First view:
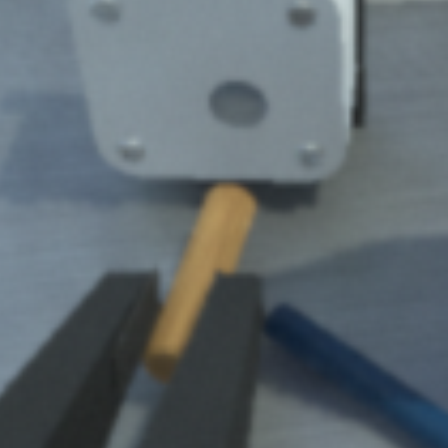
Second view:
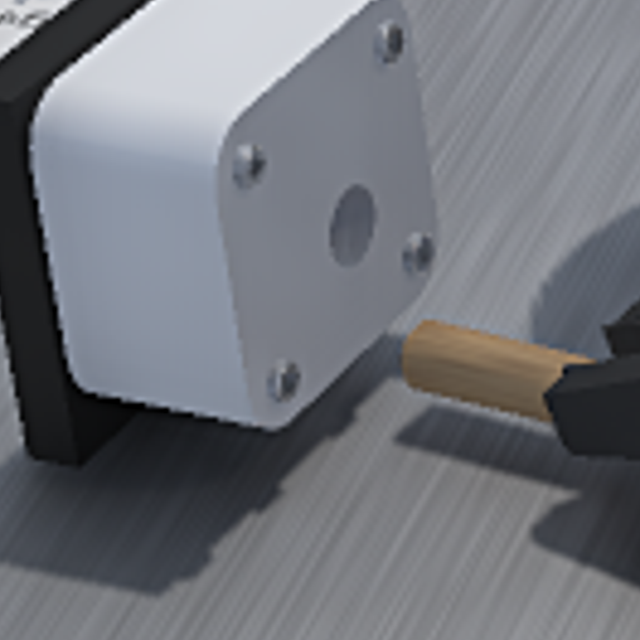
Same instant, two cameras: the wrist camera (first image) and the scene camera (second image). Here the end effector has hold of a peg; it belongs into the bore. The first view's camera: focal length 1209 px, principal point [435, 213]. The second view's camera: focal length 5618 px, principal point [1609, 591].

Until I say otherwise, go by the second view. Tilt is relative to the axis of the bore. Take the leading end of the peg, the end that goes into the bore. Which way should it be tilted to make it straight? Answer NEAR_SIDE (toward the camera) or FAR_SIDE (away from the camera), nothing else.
NEAR_SIDE

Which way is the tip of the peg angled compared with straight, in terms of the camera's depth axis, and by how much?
Away from the camera, 5°

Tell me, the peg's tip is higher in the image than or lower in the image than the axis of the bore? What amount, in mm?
Lower, 11.6 mm

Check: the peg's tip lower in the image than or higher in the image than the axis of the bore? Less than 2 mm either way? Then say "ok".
Lower

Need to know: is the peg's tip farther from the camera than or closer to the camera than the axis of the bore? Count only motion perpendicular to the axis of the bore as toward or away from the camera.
Farther

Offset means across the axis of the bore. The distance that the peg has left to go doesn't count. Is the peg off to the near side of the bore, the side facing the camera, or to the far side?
far
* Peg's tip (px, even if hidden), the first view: [231, 201]
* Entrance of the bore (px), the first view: [238, 105]
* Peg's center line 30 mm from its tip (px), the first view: [178, 346]
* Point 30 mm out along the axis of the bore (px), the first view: [206, 242]
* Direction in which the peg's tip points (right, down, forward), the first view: [0.11, -0.64, 0.76]
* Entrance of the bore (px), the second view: [352, 226]
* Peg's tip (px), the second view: [418, 353]
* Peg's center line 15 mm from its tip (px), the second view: [539, 383]
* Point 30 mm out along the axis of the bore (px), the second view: [611, 275]
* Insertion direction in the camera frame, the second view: [-0.94, -0.18, 0.28]
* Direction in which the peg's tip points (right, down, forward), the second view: [-0.90, -0.22, 0.36]
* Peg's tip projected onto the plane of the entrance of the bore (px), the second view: [363, 342]
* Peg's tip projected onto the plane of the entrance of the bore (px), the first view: [238, 174]

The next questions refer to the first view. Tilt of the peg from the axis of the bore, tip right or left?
Right

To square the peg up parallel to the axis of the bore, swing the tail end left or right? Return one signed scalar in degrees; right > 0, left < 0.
5
